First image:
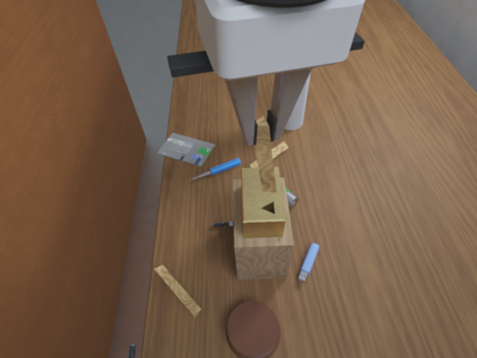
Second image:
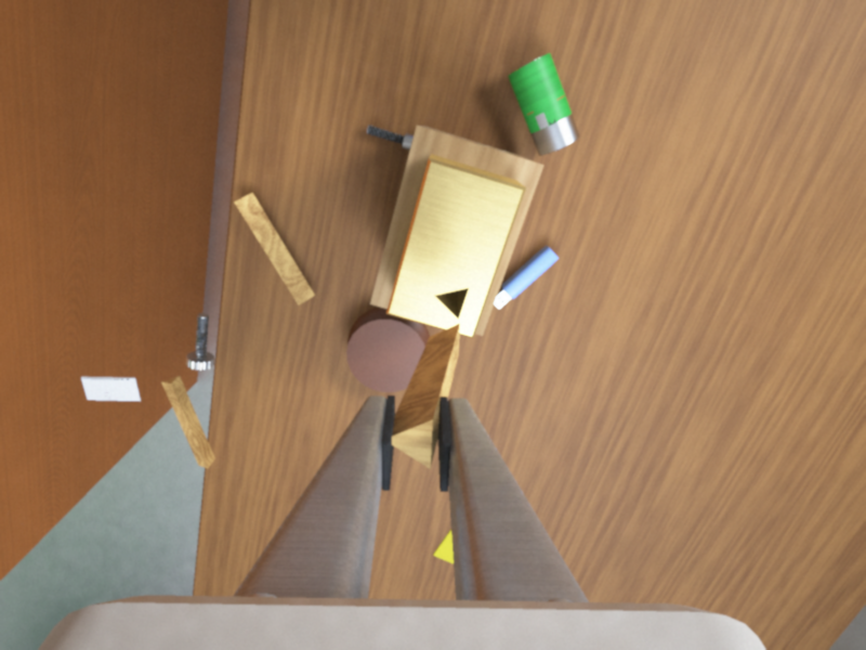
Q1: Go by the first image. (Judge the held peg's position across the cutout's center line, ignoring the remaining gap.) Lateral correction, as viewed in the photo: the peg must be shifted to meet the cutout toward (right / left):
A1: Right

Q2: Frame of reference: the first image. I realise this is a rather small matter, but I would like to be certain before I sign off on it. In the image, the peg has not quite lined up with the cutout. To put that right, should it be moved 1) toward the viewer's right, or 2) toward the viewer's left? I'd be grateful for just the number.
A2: 1

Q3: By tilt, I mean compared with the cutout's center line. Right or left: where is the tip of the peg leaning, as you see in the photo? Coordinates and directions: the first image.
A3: right

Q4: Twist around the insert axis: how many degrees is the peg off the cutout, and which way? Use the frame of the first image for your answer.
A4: 14°, counterclockwise

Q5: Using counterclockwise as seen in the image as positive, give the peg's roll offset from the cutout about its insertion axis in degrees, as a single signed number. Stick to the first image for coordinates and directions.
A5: 14

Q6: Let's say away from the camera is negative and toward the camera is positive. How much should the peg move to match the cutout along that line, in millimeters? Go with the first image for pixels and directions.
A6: -3.4 mm

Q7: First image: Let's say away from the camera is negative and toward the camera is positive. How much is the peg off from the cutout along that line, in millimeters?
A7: +3.4 mm
